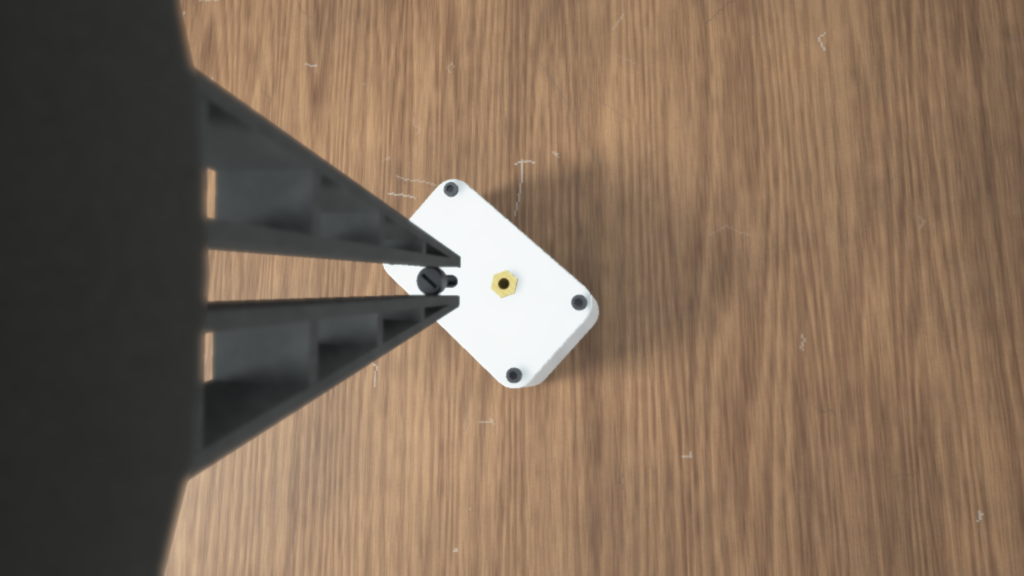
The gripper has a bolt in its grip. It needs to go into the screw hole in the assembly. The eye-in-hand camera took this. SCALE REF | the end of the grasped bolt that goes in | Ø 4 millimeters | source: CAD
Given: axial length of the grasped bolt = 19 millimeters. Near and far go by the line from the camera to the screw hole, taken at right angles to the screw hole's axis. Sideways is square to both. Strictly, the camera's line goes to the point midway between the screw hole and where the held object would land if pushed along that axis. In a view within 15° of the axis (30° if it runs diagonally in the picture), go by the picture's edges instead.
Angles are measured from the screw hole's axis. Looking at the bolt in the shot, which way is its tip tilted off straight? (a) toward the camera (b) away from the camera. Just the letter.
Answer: b
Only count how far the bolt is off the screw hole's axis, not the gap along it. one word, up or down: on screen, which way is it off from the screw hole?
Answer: down
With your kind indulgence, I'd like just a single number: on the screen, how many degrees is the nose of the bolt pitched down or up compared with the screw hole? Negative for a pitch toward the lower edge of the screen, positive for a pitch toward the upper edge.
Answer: +7°
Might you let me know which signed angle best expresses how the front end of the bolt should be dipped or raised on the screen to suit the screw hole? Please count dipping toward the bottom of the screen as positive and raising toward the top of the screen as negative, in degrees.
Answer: +7°
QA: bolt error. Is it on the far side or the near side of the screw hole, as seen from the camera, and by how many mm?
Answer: Far side, 3.4 mm
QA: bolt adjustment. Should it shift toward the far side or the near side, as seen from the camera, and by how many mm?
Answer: Near side, 3.4 mm
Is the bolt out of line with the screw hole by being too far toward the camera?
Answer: No
